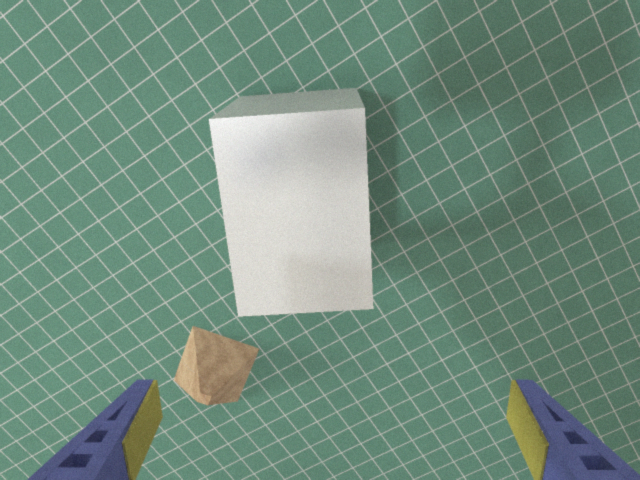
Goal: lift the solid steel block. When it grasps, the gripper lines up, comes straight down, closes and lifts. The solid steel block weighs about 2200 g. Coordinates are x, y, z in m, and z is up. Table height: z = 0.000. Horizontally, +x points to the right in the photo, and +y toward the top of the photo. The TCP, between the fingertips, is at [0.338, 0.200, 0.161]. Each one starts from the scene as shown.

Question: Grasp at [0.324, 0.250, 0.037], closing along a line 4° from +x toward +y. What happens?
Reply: It slips out of the fingers as they lift.

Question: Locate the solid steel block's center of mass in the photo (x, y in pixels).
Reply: [301, 194]

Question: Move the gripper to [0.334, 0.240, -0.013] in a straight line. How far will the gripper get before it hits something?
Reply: About 0.097 m

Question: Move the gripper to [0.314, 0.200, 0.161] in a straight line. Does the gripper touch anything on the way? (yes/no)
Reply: no
